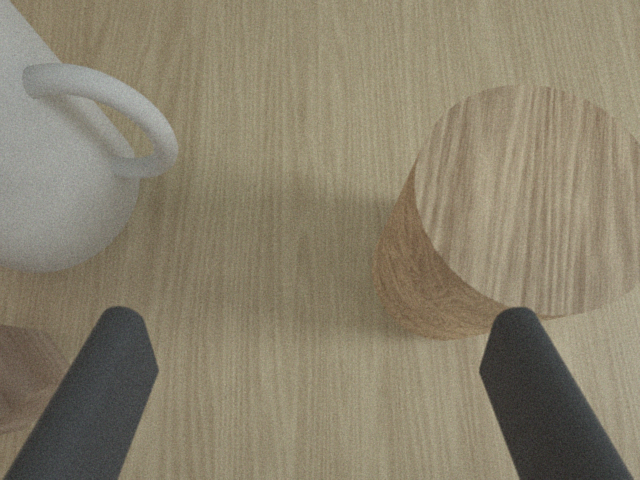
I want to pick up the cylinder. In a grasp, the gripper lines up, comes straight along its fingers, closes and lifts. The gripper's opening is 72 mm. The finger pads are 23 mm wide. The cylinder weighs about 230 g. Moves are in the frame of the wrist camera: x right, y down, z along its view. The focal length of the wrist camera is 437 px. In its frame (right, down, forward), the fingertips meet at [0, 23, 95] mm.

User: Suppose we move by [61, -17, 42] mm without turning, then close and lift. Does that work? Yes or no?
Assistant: Yes
